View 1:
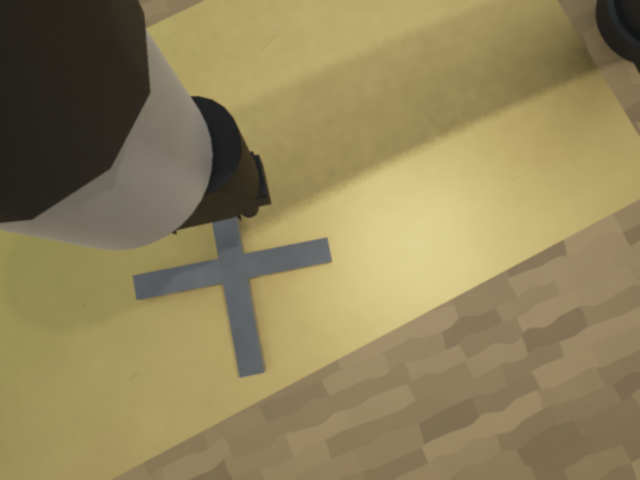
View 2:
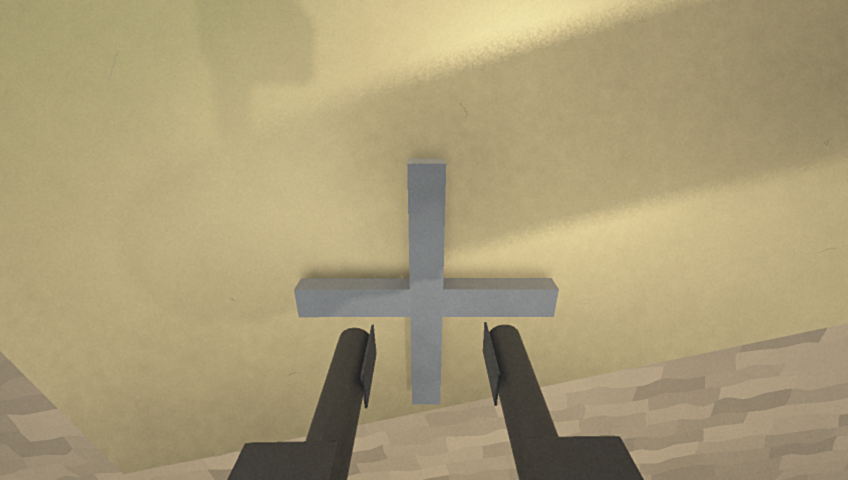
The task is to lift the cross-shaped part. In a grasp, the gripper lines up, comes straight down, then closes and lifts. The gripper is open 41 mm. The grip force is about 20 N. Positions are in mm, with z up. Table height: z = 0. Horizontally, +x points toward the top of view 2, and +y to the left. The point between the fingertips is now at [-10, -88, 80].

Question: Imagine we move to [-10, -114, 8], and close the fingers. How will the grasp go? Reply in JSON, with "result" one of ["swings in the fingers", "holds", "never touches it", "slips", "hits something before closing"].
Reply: {"result": "hits something before closing"}

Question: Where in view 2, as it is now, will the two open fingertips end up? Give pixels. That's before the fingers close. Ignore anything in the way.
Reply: [436, 253] and [509, 252]

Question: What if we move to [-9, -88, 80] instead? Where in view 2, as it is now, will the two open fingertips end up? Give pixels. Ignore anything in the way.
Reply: [373, 336] and [481, 334]

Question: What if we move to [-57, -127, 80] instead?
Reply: [469, 425] and [563, 423]

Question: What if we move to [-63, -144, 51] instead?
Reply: [497, 384] and [576, 382]

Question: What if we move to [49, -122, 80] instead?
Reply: [471, 189] and [604, 186]
